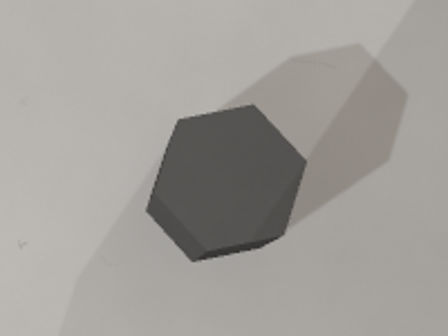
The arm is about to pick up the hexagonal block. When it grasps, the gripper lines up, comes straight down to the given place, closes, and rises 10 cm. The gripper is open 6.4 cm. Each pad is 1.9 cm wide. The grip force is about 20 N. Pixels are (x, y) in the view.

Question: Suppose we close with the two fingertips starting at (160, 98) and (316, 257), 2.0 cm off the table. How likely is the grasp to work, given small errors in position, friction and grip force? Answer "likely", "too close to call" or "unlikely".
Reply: likely
